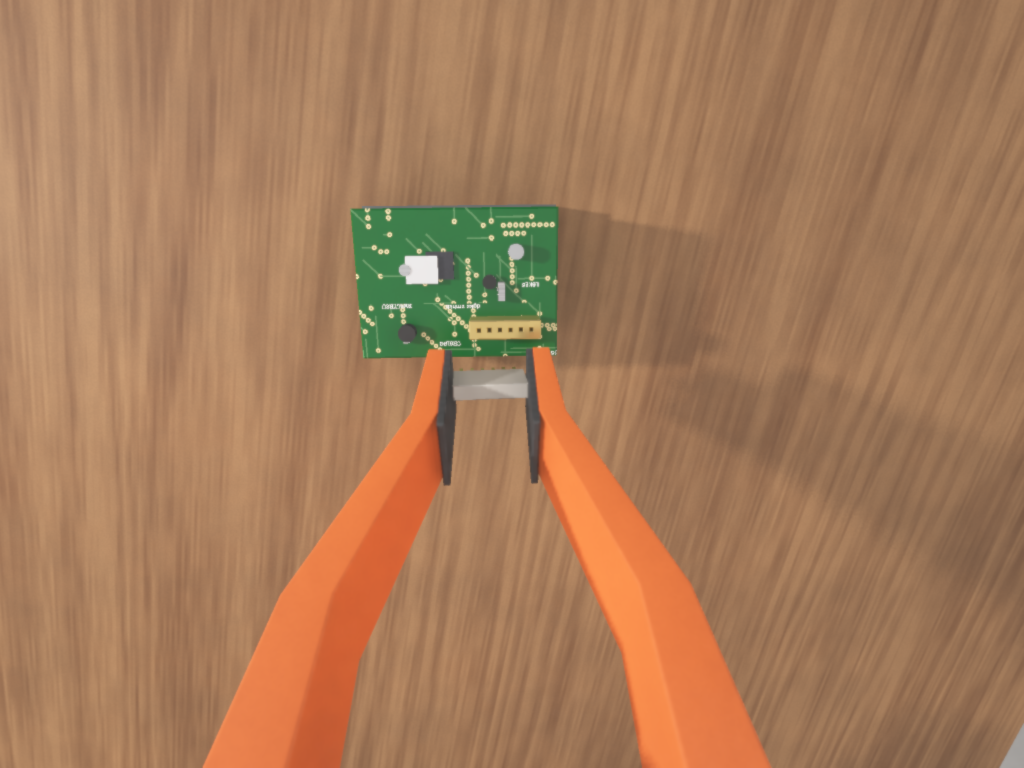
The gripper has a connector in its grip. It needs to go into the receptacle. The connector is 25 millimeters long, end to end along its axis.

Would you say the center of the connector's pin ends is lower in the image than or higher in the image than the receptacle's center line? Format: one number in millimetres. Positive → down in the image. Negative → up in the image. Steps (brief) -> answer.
Leading end at (487, 369), receptacle at (505, 330)
Gap along the axis ≈ 2.6 mm
Pushed straight in, it lands at (487, 367)
Its miss has a component of 37.2 px down in the image
Scale that way ≈ 2.91 px/mm
Offset = 37.2 / 2.91 = 12.8 mm
Answer: 12.8
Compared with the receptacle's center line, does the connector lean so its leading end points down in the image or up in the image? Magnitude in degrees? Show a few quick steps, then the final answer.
Leading end at (487, 369)
20 mm back along its center line: (490, 387)
If it were straight, that would be at (486, 385)
The difference has a component of 1.8 px down in the image
At about 3.21 px/mm, that's 1.8 / 3.21 = 0.6 mm
Its tail end leans asin(0.6 / 20) = 2° that way, so its leading end points up in the image
Answer: 2° up
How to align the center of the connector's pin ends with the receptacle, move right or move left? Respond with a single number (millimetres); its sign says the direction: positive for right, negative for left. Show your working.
Leading end at (487, 369), receptacle at (505, 330)
Gap along the axis ≈ 2.6 mm
Pushed straight in, it lands at (487, 367)
Its miss has a component of 17.8 px left
Scale that way ≈ 2.98 px/mm
Offset = 17.8 / 2.98 = 6.0 mm
Answer: 6.0
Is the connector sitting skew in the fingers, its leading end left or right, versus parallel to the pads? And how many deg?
3° left
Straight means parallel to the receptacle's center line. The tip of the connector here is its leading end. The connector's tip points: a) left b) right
a
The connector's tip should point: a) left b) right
b
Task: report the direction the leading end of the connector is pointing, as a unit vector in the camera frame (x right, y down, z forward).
[-0.08, -0.30, 0.95]
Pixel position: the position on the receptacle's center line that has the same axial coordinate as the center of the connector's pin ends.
(505, 331)
